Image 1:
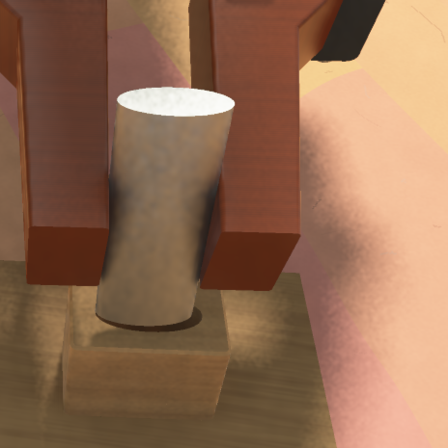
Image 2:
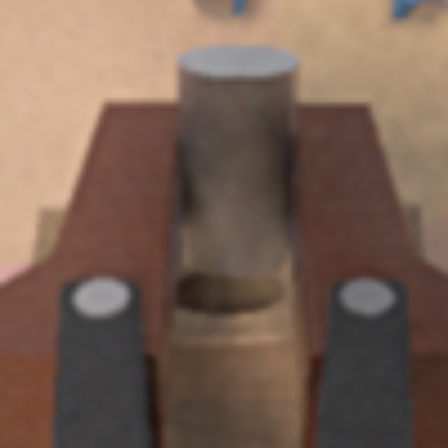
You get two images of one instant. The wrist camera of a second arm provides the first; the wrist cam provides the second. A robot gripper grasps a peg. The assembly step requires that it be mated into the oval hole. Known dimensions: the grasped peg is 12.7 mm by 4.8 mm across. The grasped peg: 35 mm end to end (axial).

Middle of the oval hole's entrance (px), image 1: [148, 313]
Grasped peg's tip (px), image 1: [143, 311]
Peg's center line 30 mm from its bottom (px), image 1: [170, 136]
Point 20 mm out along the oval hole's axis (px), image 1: [168, 203]
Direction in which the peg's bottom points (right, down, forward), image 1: [-0.03, 0.67, 0.74]
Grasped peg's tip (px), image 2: [235, 260]
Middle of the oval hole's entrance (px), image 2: [226, 291]
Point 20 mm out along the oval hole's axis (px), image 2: [222, 193]
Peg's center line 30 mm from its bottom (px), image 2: [237, 93]
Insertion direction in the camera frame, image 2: [-0.03, 0.71, 0.71]
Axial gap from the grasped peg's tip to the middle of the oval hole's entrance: 3.1 mm
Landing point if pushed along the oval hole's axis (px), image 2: [235, 274]
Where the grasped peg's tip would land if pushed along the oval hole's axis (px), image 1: [140, 327]
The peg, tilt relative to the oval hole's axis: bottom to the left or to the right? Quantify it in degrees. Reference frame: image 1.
Right, 1°
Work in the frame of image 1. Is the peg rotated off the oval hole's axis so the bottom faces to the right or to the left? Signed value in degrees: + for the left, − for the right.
-1
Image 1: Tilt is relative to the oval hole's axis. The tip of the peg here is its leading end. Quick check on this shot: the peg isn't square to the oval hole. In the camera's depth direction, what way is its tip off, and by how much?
Away from the camera, 2°
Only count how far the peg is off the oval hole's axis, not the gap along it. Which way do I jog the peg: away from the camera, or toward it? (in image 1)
away
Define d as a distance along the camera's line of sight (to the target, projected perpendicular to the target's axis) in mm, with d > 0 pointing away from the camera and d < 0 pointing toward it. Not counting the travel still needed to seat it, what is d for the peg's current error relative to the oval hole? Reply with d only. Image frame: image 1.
-2.7
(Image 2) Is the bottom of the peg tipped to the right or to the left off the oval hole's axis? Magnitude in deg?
Left, 1°
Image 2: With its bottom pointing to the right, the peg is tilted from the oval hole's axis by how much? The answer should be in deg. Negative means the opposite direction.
-1
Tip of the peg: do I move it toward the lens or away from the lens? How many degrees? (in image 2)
Away from the lens, 2°
